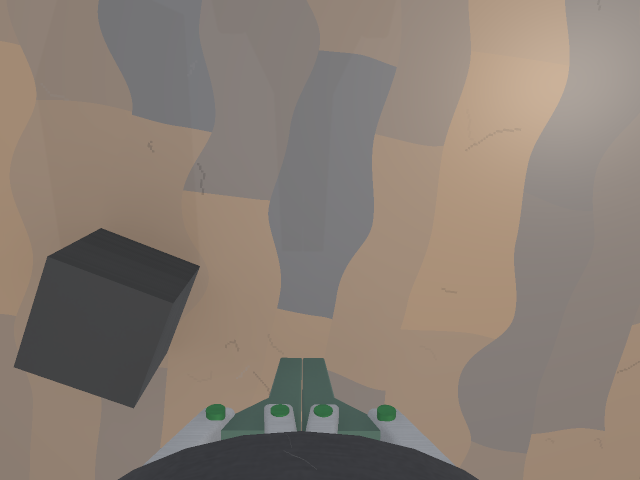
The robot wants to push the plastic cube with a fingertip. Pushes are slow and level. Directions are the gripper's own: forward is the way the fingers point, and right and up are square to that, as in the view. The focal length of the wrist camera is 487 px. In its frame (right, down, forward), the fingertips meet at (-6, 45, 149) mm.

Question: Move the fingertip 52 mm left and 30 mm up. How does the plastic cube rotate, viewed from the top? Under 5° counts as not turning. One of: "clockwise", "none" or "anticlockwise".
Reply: anticlockwise
